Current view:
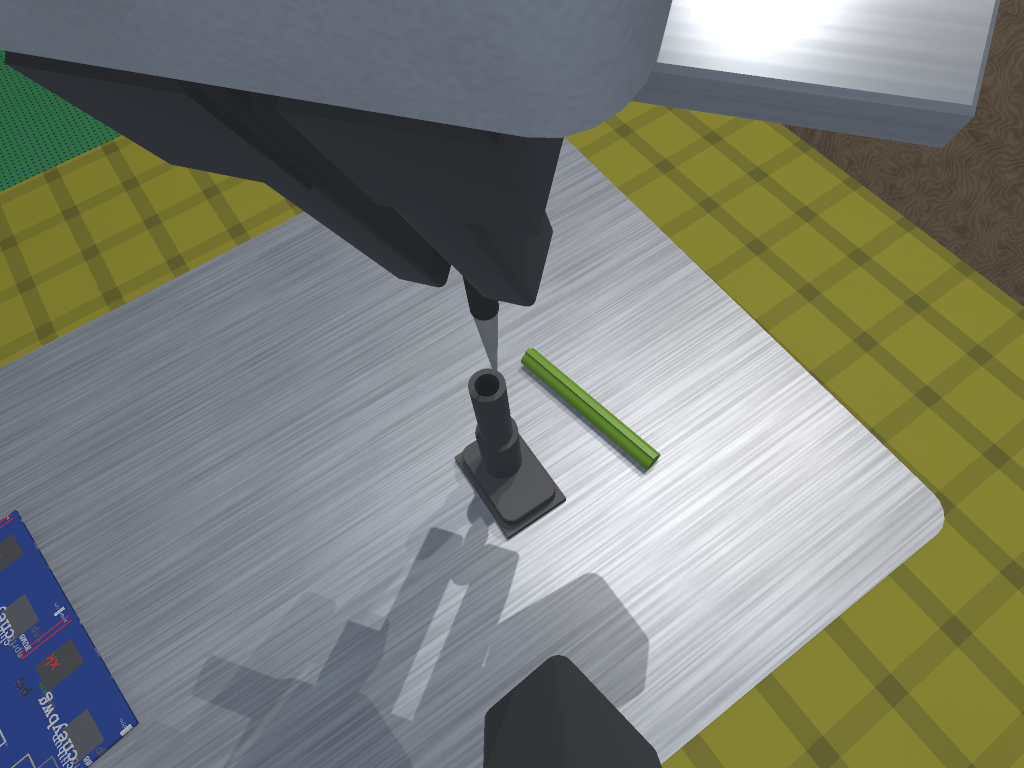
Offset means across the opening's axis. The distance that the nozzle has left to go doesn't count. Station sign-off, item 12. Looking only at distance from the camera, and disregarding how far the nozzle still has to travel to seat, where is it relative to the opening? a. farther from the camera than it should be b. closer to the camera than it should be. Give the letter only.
a

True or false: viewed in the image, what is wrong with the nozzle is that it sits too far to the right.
True

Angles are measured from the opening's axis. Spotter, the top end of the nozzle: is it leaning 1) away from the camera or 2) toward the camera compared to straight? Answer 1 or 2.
2

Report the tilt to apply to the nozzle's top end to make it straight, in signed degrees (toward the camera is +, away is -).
-3°
